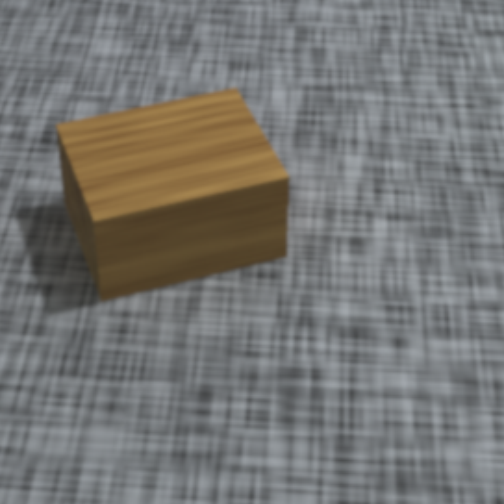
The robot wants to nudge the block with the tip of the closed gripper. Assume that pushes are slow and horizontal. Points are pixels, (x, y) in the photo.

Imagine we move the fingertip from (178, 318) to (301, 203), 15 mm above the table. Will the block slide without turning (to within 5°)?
No.
